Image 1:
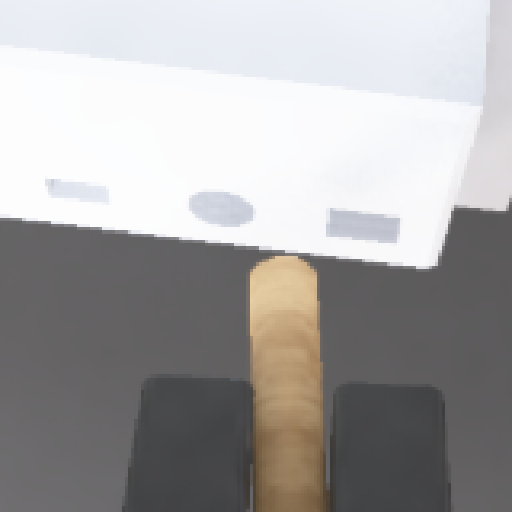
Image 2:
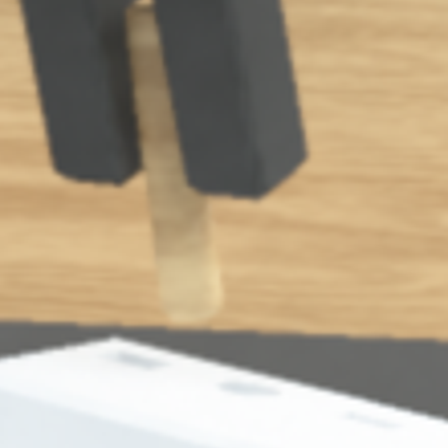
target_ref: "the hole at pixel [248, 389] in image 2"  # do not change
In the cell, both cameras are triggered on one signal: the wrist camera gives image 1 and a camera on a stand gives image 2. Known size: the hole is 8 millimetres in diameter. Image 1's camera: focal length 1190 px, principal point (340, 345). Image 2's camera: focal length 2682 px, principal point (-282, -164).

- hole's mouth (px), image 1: (221, 209)
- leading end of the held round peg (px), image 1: (282, 269)
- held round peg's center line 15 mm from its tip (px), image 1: (286, 384)
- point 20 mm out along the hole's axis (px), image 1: (194, 366)
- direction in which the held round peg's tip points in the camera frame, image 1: [-0.05, -0.84, 0.54]
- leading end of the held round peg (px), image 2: (193, 316)
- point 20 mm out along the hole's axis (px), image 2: (262, 224)
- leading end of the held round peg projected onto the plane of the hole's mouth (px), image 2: (188, 376)
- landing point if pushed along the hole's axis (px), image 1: (290, 213)

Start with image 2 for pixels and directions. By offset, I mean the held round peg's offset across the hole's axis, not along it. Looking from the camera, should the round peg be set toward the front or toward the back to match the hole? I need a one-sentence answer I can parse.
It should be set toward the front.

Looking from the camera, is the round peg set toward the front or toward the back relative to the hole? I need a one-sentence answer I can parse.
It is set toward the back.

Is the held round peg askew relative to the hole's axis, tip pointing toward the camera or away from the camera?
away

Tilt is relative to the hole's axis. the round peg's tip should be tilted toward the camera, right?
yes

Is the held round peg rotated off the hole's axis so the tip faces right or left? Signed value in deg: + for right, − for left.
11
